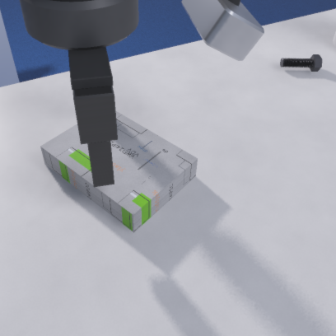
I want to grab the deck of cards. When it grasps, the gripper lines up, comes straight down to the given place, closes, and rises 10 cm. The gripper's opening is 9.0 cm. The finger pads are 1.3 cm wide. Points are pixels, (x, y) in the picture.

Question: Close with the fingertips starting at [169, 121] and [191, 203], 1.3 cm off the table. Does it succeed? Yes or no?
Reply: No
